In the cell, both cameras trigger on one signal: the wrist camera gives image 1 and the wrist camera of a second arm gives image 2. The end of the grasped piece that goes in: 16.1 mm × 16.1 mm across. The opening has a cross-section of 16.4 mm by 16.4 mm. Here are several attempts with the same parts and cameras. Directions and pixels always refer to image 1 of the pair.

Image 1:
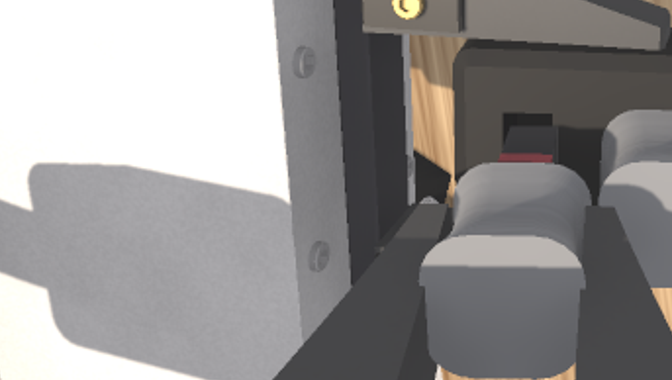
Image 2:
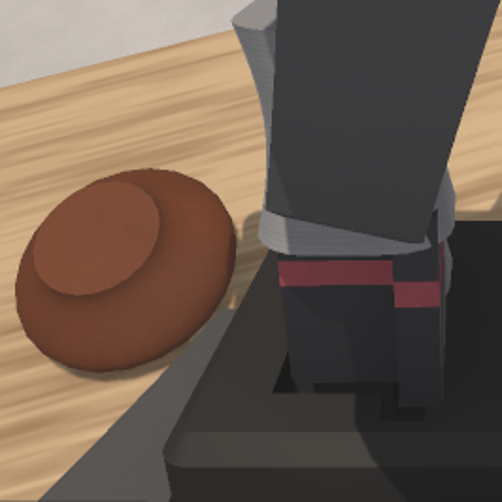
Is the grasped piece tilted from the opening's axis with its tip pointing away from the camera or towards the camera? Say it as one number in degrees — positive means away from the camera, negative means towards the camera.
0

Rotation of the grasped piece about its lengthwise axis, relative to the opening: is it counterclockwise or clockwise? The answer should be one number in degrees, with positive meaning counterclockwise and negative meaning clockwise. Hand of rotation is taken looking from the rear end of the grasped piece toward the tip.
1

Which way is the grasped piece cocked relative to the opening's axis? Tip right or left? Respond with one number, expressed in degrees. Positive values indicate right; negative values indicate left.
0

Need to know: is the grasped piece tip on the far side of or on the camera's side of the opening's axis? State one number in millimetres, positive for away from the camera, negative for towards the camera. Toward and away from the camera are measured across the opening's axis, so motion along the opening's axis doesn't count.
1.3

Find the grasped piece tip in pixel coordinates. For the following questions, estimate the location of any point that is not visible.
(535, 171)

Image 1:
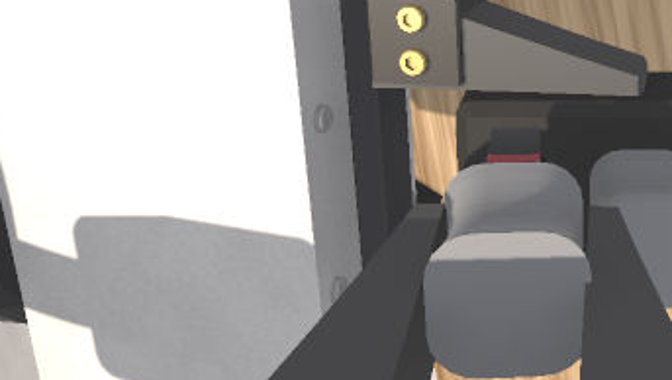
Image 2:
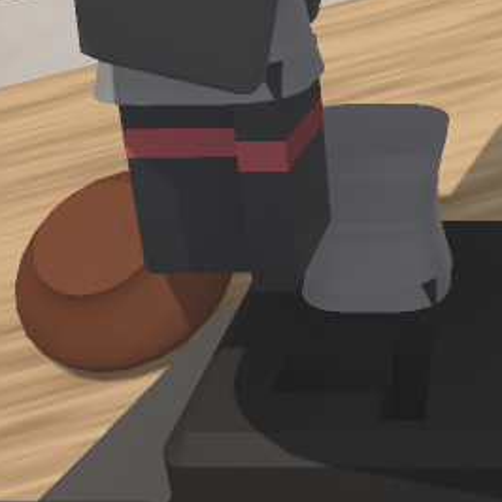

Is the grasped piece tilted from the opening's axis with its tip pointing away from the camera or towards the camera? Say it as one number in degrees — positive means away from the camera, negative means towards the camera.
1

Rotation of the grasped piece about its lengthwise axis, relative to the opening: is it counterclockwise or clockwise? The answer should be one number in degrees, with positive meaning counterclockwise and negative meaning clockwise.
0

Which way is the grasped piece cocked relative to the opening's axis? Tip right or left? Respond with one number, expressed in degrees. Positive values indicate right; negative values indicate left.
-3

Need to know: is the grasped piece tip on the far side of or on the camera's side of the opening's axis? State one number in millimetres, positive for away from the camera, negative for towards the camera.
-10.9

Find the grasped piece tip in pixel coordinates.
(517, 173)

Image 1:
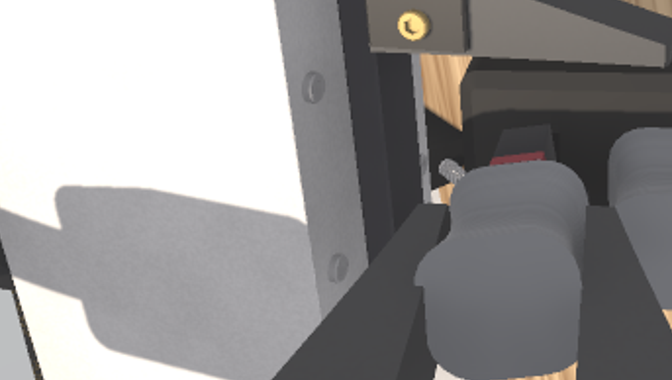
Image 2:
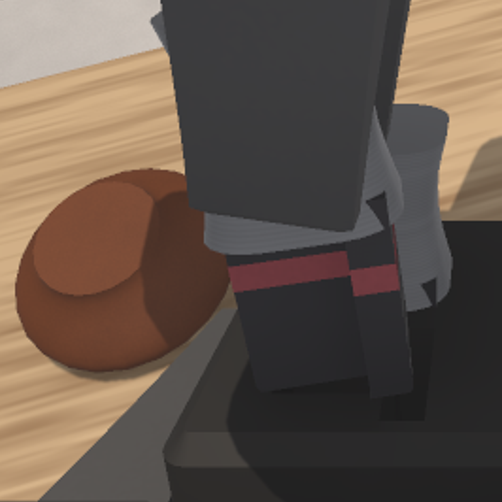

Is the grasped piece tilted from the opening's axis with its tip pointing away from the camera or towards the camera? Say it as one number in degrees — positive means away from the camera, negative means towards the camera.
5

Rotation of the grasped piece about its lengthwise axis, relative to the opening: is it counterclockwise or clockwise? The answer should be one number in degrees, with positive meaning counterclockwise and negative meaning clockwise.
8

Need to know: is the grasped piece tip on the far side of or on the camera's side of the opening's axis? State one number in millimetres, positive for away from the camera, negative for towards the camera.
-1.9

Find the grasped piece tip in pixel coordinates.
(535, 171)

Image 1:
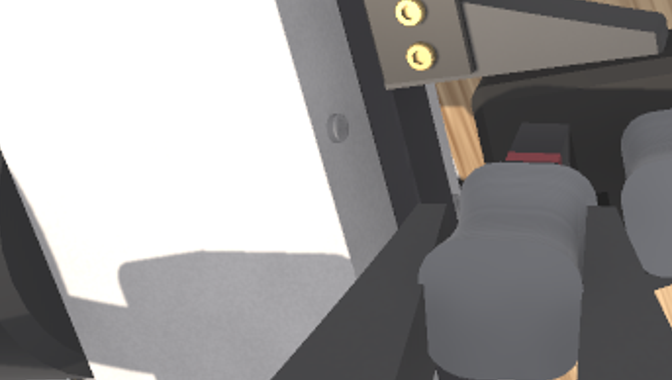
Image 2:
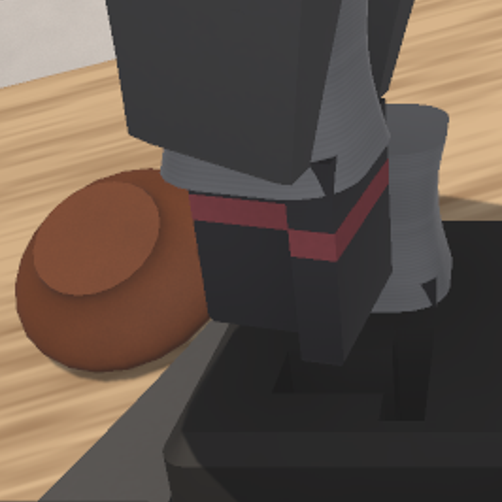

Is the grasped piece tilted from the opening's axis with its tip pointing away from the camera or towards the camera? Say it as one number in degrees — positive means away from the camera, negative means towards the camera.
-2

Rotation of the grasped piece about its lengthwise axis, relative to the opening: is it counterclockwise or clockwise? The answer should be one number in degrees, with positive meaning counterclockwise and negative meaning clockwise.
-10

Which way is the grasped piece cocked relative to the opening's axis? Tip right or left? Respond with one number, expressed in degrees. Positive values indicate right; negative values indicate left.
3

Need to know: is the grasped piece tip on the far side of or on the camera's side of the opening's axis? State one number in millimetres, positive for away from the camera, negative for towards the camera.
-5.3

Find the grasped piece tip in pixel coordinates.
(547, 167)
